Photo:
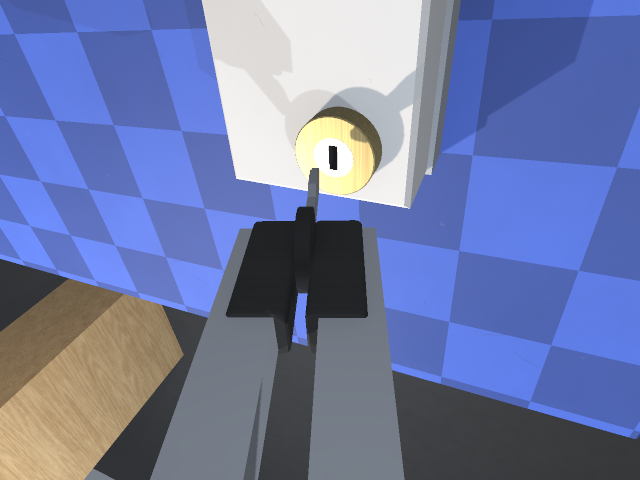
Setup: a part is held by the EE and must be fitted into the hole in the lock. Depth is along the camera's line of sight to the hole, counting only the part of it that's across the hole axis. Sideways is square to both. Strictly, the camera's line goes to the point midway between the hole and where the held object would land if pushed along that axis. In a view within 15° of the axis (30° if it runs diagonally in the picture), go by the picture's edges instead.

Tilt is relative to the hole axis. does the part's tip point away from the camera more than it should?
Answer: yes
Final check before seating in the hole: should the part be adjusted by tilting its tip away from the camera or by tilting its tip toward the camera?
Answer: It should be adjusted by tilting its tip 13° toward the camera.
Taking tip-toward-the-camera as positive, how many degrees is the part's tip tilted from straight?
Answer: -13 degrees
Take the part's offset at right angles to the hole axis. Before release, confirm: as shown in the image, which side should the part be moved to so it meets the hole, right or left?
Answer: Right
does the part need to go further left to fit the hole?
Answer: no
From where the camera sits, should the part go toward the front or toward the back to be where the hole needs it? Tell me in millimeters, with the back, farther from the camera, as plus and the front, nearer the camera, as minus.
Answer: -1 mm
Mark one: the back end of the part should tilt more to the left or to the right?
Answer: left
